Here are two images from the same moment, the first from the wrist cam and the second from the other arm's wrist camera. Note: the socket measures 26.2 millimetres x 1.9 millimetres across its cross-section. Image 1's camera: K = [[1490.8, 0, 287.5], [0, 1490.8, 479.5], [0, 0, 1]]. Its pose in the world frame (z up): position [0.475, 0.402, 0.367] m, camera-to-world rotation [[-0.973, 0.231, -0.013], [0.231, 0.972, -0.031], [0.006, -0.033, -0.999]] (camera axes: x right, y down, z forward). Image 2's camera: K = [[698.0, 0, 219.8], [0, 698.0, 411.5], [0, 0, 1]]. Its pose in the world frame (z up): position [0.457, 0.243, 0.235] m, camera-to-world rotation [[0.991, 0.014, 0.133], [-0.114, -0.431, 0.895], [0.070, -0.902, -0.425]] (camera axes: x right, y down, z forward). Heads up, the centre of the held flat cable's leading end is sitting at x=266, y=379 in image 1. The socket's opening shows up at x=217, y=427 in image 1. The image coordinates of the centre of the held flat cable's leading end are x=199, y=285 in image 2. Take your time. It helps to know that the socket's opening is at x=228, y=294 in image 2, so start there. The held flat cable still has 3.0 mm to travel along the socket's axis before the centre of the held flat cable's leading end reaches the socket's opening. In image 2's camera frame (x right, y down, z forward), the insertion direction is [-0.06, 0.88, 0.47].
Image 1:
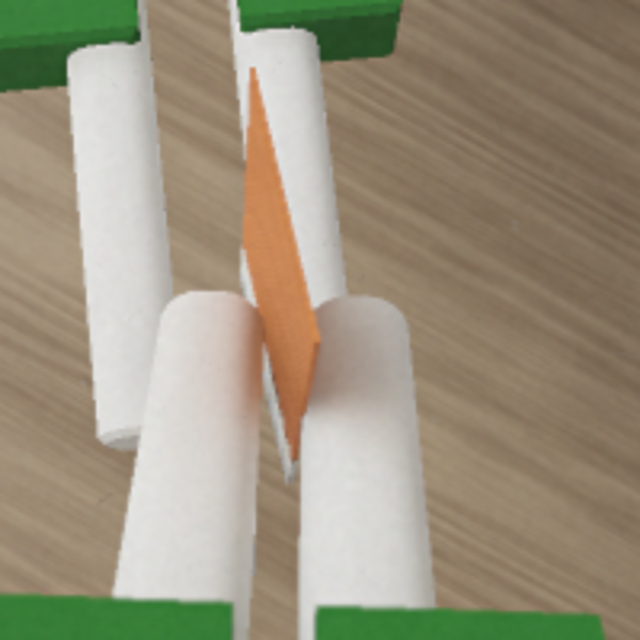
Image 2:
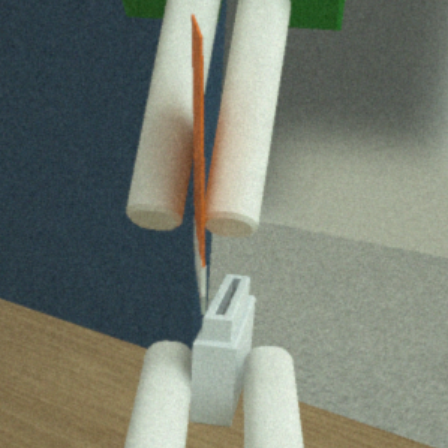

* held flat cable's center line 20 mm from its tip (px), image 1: x=272, y=318
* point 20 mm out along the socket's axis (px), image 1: x=210, y=405
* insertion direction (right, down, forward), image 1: [-0.01, 0.08, 1.00]
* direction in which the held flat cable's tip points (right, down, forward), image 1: [-0.04, 0.24, 0.97]
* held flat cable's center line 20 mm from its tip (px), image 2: x=198, y=190
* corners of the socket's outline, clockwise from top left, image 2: x=232, y=276, x=240, y=277, x=223, y=314, x=214, y=313
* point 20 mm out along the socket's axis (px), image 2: x=235, y=200
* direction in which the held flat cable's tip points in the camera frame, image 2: [-0.01, 0.80, 0.60]
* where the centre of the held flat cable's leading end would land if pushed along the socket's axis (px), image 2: x=199, y=299
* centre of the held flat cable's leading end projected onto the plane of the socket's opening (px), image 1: x=267, y=383
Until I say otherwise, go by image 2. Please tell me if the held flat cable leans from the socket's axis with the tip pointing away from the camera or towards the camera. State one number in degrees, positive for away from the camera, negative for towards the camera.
+9
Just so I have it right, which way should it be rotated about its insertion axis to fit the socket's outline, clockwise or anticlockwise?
Clockwise
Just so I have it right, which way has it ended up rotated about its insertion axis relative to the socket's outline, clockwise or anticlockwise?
Anticlockwise
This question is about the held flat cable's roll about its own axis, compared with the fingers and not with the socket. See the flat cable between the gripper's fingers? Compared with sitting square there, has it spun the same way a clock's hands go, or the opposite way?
It has spun the opposite way to a clock's hands, by 14°.
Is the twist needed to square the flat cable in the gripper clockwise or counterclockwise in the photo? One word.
clockwise
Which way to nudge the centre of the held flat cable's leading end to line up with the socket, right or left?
right
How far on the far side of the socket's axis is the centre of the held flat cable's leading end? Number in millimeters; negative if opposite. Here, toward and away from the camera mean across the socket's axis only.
-4.6
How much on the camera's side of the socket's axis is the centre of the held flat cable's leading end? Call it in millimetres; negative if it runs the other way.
+4.6
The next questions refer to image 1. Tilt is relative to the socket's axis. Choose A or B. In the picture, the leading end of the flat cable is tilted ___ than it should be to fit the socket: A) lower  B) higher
A
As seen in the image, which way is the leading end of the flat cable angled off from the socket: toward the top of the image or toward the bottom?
bottom
